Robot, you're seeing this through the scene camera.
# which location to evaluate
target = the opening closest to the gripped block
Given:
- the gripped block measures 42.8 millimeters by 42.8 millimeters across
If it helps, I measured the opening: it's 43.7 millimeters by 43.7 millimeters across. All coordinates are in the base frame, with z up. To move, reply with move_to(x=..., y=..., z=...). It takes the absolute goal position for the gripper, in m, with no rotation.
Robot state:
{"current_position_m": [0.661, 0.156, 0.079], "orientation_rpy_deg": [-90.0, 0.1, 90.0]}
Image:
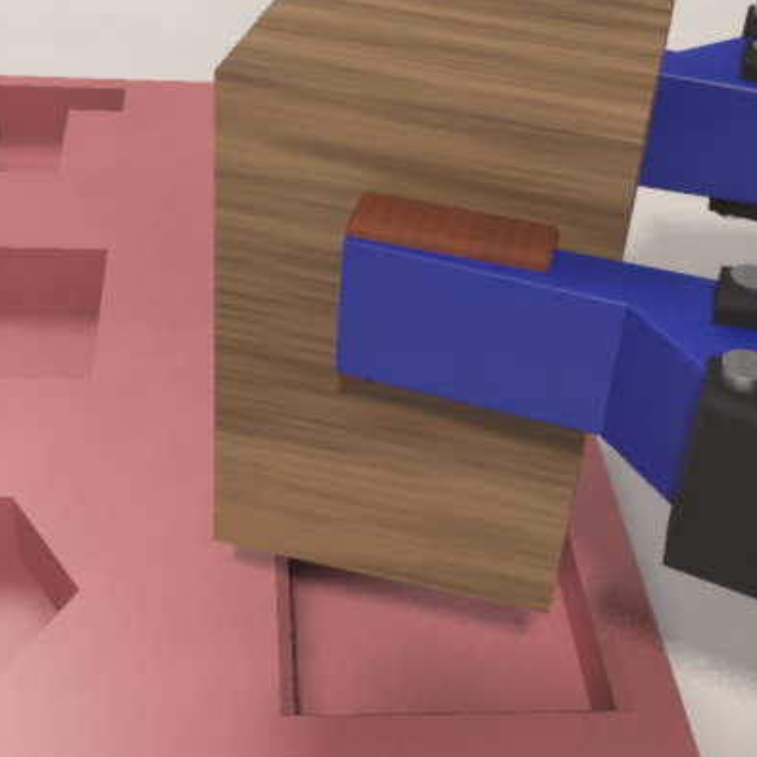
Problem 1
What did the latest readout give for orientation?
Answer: [-90.0, 0.1, 90.0]
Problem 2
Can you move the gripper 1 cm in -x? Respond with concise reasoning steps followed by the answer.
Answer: Now at [0.661, 0.156, 0.079]
Move by [-0.010, 0.000, 0.000]
x: 0.661 - 0.010 = 0.651
y: 0.156 + 0.000 = 0.156
z: 0.079 + 0.000 = 0.079
Answer: move_to(x=0.651, y=0.156, z=0.079)
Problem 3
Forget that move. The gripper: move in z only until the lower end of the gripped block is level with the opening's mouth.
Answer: move_to(x=0.661, y=0.156, z=0.057)
